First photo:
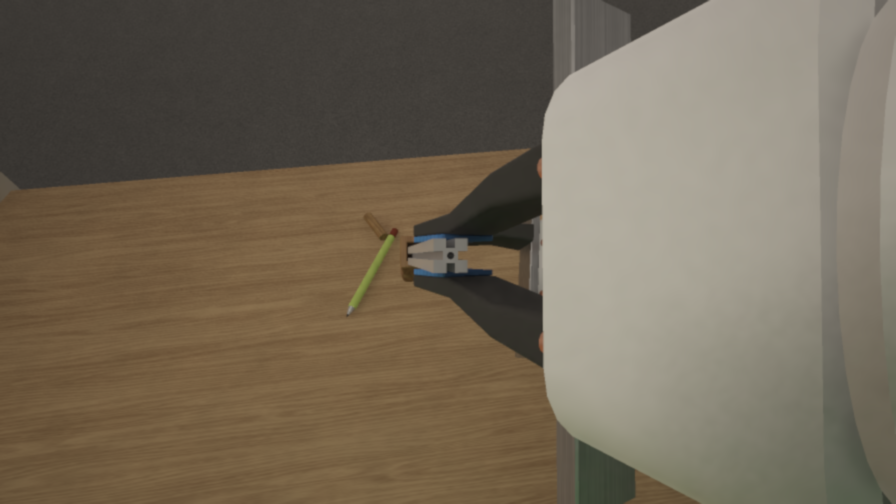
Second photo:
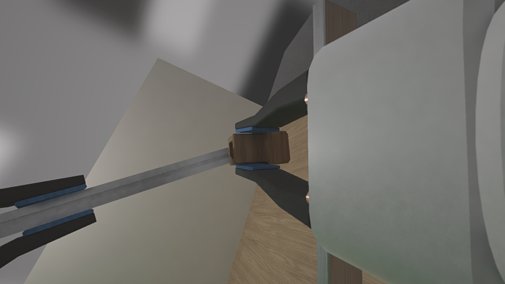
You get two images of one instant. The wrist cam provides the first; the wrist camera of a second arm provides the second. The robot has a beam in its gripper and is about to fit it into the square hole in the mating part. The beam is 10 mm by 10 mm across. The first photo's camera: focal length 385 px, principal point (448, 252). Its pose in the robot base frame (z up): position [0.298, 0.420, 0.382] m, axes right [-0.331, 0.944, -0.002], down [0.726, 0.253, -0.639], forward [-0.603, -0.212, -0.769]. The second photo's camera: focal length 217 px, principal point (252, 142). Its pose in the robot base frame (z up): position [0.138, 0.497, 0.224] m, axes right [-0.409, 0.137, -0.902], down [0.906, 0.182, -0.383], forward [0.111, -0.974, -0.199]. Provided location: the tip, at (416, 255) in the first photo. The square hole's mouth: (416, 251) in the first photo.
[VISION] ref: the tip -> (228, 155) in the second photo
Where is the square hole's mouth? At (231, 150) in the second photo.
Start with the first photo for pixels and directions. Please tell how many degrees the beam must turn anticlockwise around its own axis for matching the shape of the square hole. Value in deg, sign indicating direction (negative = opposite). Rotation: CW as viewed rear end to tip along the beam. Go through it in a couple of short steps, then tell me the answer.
Across its tip, its midline runs from (416, 247) to (416, 264)
Matched to the square hole, that would run from (416, 247) to (416, 264)
So it's rolled about 0°
Answer: 0
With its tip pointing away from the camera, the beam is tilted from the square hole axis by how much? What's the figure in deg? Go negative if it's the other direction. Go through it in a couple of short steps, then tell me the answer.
Tip at (416, 255)
50 mm back along its center line: (425, 255)
If it were straight, that would be at (411, 228)
The difference has a component of 27.8 px nearer to the camera
At about 2.06 px/mm, that's 27.8 / 2.06 = 13.5 mm
Its rear end leans asin(13.5 / 50) = 16° that way, so its tip points further from the camera
Answer: 16
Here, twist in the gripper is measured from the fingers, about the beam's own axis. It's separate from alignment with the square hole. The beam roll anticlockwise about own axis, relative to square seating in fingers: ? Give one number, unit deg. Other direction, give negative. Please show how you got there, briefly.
Across its tip, its midline runs from (416, 247) to (416, 264)
Square in the fingers, that would run from (416, 247) to (416, 264)
So it's rolled about 0°
Answer: 0
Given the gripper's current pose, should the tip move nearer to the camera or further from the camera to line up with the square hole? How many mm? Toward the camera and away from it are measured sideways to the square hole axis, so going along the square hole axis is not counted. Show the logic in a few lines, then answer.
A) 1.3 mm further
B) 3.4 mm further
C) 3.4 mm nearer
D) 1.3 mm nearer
The first photo: tip at (416, 255), square hole at (416, 251)
The second photo: tip at (228, 155), square hole at (231, 150)
Let g be the gap along the axis, d the offset away from the first photo's camera, and s the offset to the right in the first photo
s ≈ -0.5 mm
In the first photo it looks -2.7 mm out along the axis: 0.27 g + 0.96 d = -2.7
In the second photo it looks 2.1 mm out along the axis: 0.98 g + 0.05 d - 0.2 s = 2.1
Solving: g = 2.2 mm, d = -3.4 mm
Answer: B
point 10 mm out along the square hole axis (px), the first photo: (415, 246)
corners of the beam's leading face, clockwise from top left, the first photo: (407, 247), (424, 247), (424, 264), (408, 264)
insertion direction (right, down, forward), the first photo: [-0.04, 0.26, 0.96]
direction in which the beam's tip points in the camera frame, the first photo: [-0.17, 0.01, 0.99]
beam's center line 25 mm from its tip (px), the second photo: (191, 166)
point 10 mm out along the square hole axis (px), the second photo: (216, 150)
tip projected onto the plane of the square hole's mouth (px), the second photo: (231, 155)
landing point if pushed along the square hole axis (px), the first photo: (416, 256)
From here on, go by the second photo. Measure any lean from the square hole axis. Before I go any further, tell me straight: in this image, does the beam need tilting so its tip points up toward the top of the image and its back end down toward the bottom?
No
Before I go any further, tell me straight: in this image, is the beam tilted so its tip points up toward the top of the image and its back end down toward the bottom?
Yes
